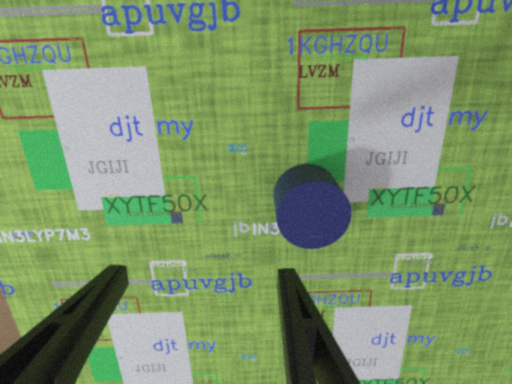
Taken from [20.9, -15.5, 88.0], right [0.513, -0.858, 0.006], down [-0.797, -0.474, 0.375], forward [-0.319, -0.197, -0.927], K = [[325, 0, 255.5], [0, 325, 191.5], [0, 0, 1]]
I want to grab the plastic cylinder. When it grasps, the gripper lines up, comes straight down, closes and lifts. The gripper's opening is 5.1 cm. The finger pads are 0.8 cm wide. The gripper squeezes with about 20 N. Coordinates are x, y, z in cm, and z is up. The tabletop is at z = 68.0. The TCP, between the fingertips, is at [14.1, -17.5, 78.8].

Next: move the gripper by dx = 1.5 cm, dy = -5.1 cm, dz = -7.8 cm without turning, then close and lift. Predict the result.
It's held firmly, and lifts cleanly.

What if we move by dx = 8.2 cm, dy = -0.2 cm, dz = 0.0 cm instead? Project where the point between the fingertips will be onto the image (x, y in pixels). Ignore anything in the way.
[351, 56]

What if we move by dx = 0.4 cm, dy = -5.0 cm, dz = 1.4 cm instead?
[337, 357]

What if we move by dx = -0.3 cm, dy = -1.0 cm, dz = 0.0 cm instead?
[223, 294]
